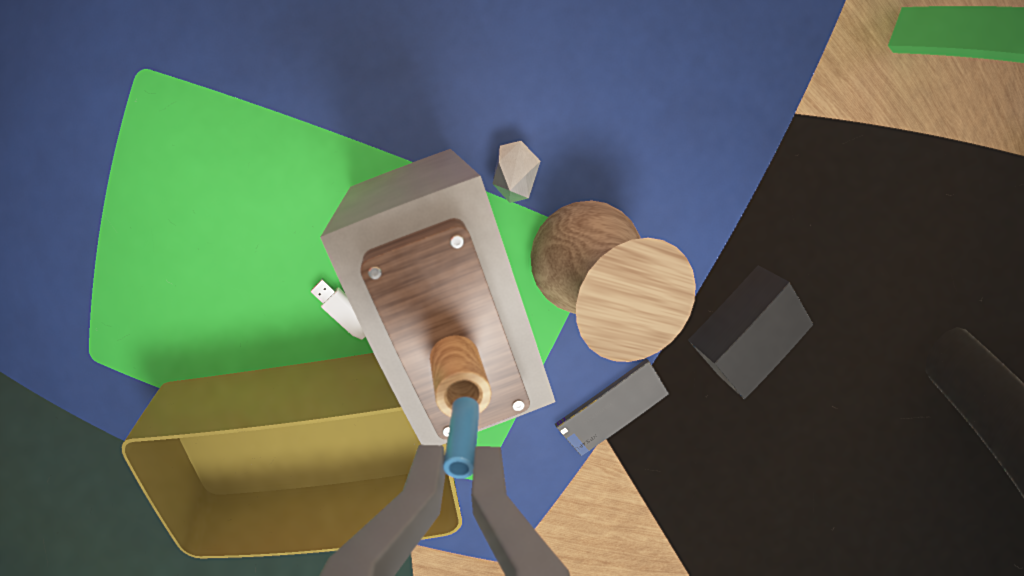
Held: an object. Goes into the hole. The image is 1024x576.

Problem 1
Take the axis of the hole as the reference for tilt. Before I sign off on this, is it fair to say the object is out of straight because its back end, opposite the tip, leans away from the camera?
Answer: Yes

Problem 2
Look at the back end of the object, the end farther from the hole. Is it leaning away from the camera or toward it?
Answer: Away

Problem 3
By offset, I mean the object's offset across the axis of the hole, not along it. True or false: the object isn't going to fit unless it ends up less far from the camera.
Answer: True

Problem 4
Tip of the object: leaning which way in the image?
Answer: Right

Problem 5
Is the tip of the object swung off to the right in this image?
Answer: Yes.

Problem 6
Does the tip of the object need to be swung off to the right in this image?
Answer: No.
